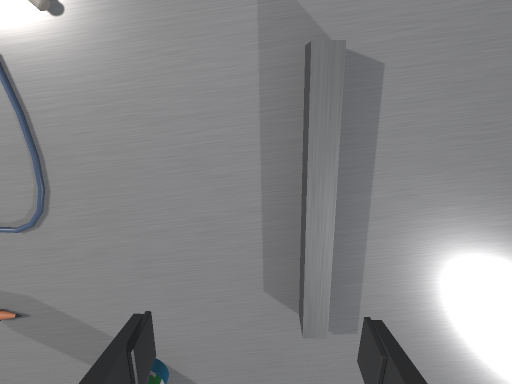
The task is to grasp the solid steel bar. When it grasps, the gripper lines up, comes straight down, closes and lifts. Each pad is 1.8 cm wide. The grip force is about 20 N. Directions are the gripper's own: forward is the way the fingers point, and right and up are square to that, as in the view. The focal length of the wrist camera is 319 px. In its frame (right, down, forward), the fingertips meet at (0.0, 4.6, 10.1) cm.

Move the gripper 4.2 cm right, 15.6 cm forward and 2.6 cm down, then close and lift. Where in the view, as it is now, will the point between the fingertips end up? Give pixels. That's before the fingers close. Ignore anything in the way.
(312, 215)

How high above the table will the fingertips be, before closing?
1.3 cm

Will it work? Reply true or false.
true

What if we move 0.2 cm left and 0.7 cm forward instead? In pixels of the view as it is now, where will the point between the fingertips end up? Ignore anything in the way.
(250, 319)

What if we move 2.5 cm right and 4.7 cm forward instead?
(313, 258)
